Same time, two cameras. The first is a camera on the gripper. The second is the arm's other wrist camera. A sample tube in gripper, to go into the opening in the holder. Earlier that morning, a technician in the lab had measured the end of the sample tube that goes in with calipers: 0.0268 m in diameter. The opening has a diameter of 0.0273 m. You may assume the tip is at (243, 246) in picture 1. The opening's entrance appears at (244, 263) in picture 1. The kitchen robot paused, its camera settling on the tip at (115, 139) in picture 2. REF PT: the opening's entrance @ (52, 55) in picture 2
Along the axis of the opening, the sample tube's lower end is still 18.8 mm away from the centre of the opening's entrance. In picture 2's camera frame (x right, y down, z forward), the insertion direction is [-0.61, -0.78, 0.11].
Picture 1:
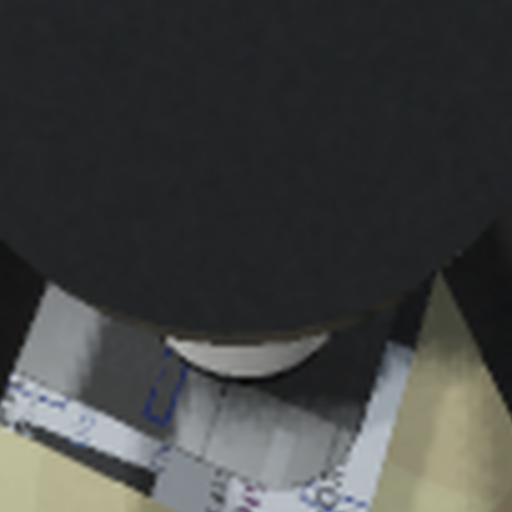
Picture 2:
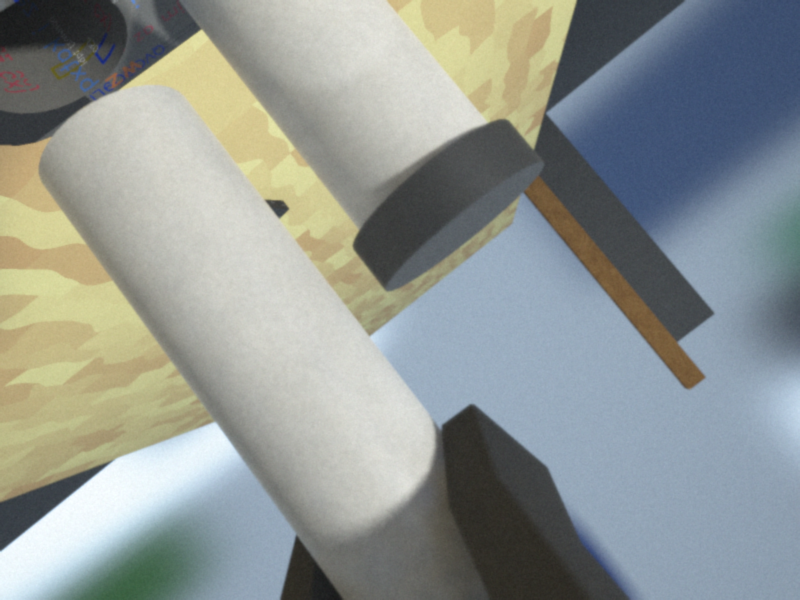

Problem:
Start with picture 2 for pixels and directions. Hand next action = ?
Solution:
It's lined up and straight, so slide it straight in.
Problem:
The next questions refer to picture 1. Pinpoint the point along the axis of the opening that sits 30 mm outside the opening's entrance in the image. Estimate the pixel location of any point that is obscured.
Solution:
(243, 234)
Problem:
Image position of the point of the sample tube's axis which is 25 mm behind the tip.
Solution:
(242, 218)
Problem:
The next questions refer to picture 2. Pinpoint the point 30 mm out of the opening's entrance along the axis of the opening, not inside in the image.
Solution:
(154, 191)
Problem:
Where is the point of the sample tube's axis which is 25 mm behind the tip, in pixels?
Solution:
(203, 257)
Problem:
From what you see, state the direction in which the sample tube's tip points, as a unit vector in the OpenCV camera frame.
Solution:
[-0.61, -0.78, 0.11]
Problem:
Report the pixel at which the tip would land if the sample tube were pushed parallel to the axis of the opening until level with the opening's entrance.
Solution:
(52, 55)
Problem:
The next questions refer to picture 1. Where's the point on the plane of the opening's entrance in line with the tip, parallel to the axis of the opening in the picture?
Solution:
(244, 263)
